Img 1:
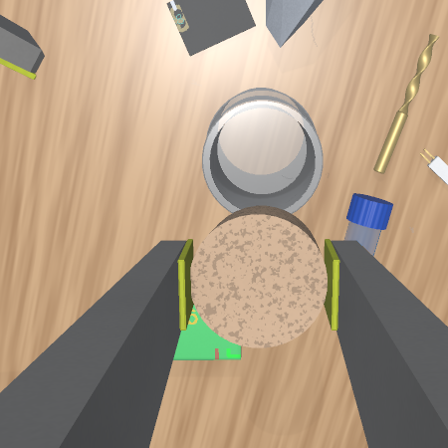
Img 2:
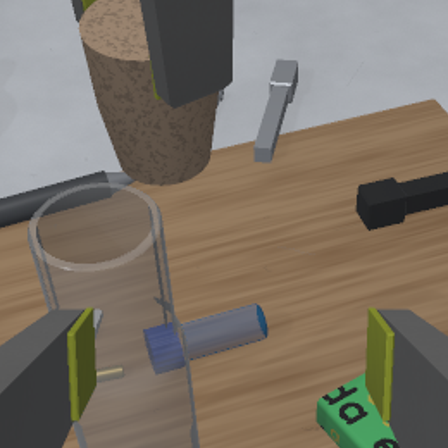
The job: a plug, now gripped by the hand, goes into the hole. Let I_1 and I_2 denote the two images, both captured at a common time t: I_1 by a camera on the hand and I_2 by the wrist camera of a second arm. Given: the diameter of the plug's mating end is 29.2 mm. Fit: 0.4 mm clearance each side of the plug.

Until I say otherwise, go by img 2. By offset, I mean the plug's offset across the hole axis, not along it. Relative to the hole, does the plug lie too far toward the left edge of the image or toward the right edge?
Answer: It lies too far toward the right edge.
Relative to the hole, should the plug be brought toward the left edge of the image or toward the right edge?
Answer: It should be brought toward the left edge.
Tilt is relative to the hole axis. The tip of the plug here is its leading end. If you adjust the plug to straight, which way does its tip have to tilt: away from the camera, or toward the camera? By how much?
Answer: Toward the camera, 3 degrees
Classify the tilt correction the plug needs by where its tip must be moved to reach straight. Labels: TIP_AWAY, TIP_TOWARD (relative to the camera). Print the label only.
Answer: TIP_TOWARD
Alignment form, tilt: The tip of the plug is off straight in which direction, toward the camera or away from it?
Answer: The tip is off straight by 3° away from the camera.
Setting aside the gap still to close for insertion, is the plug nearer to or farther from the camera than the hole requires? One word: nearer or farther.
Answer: farther
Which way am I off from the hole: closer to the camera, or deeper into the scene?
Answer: Deeper into the scene.
